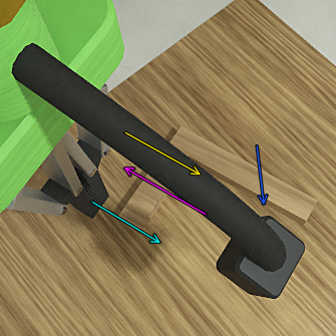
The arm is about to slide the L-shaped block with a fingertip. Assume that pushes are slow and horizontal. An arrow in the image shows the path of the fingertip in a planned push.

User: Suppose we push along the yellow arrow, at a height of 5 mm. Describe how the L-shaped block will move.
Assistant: It slides along with almost no turn.

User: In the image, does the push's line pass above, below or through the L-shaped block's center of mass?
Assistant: Through it

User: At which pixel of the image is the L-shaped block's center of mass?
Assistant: (209, 179)

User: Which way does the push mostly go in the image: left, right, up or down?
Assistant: right

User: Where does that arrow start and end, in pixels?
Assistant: From (125, 132) to (199, 174)
